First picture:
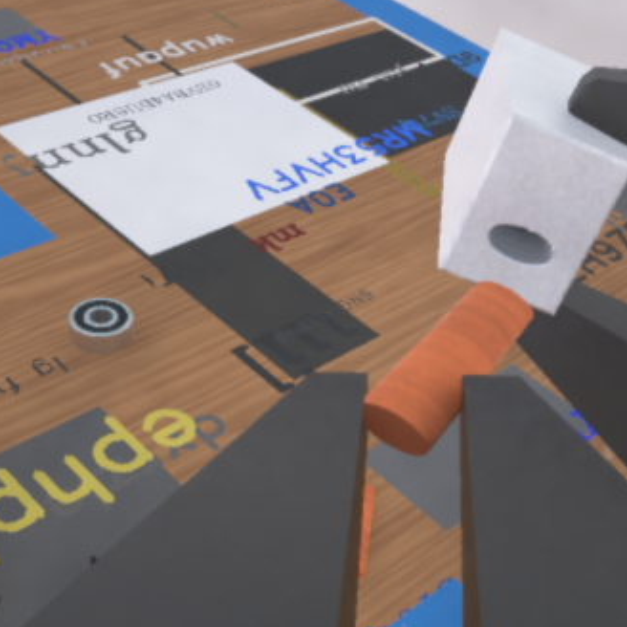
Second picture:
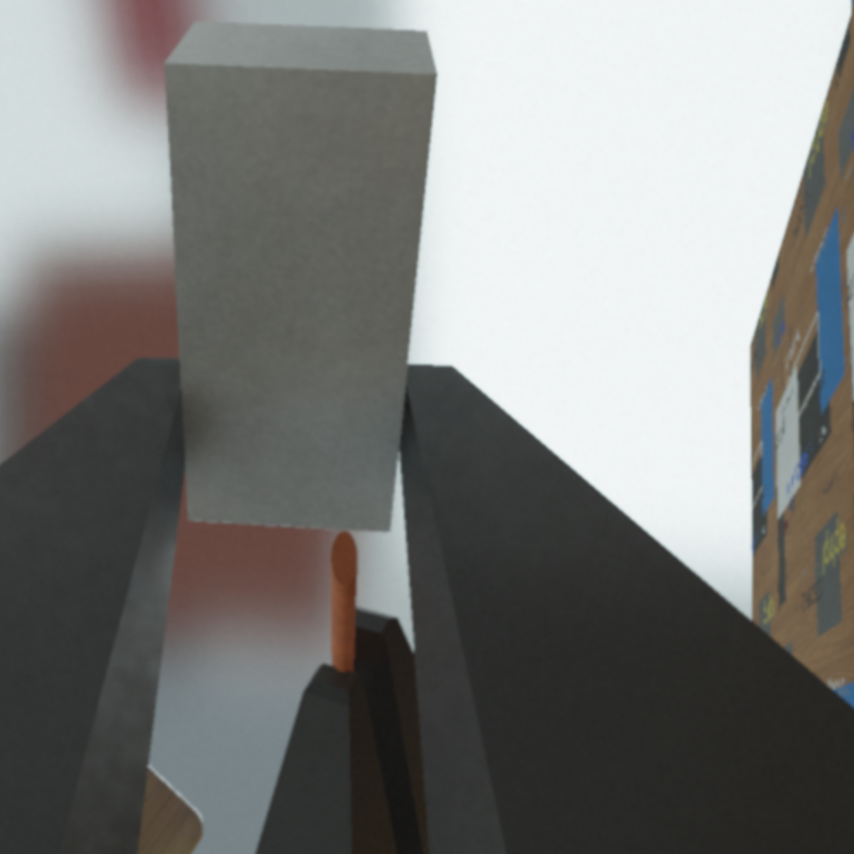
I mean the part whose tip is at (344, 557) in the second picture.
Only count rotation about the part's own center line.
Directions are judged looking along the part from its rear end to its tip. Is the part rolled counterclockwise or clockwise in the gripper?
Clockwise
